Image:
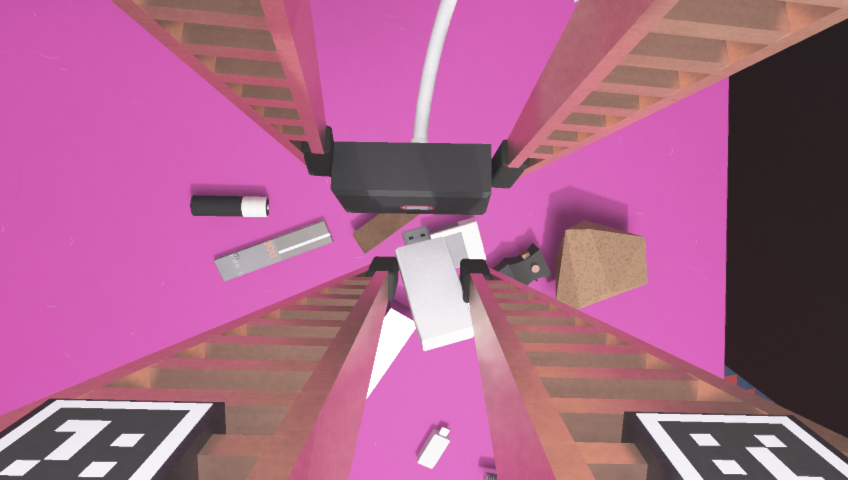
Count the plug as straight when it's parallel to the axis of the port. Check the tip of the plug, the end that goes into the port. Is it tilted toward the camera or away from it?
Away from it
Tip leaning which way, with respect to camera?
Away from the camera.
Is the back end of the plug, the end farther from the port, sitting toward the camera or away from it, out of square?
Toward the camera
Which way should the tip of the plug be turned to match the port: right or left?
Right
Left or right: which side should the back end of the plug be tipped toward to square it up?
Left
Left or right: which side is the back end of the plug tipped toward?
Right
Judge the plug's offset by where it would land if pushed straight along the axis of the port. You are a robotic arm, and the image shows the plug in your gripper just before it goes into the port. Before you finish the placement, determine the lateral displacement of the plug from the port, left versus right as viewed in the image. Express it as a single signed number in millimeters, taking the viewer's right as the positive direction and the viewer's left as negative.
-0.6 mm
